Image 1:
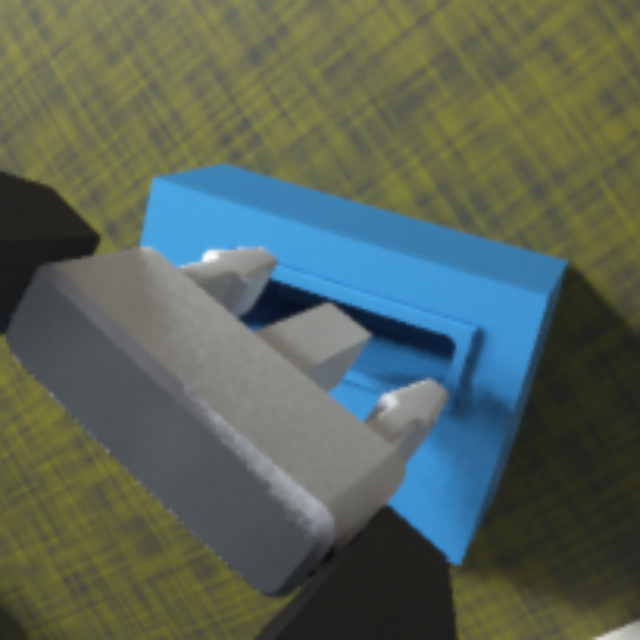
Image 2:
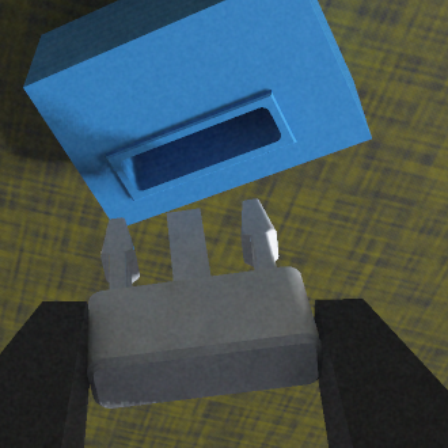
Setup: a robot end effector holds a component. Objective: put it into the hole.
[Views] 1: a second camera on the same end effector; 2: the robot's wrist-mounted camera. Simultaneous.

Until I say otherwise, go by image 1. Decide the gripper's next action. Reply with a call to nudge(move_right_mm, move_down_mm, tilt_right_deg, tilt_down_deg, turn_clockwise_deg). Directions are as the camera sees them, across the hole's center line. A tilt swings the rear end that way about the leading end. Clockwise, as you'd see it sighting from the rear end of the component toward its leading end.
nudge(-5.9, 3.3, 5, 2, -18)

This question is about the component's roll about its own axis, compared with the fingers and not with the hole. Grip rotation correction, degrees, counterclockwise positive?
-5°

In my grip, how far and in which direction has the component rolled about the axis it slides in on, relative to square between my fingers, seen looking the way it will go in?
5° counterclockwise
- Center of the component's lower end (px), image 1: (335, 344)
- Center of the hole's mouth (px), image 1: (333, 332)
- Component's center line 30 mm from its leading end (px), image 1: (190, 412)
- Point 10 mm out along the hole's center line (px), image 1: (305, 352)
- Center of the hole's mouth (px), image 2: (199, 150)
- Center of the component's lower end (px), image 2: (185, 225)
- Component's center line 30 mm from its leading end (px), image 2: (201, 344)
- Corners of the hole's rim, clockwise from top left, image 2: (118, 161), (266, 105), (283, 139), (137, 192)
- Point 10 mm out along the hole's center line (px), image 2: (199, 180)
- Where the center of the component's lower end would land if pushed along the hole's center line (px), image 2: (186, 175)
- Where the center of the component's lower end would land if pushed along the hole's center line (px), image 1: (376, 312)

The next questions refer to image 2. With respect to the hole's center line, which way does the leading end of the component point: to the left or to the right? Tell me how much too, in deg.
Left, 5 degrees

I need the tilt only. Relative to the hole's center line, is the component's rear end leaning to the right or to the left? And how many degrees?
Right, 5 degrees
